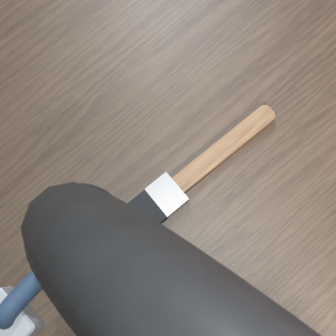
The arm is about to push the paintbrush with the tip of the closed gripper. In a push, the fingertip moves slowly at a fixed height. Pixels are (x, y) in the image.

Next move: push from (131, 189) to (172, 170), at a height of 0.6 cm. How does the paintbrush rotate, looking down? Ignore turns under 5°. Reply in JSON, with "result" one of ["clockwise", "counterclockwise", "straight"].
{"result": "straight"}
